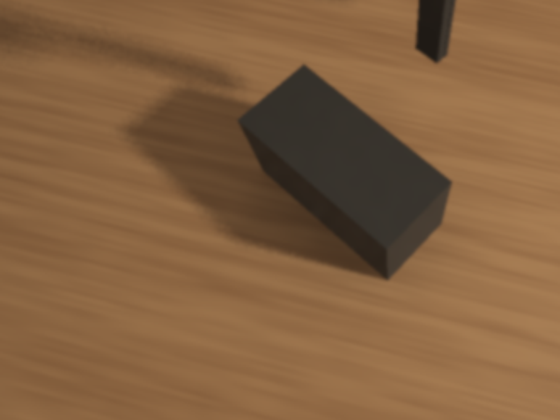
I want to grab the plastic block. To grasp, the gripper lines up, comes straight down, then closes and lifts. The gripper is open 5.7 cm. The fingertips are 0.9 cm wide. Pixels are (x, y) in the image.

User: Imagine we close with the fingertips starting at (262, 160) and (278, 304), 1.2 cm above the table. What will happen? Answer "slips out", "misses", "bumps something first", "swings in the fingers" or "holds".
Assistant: bumps something first
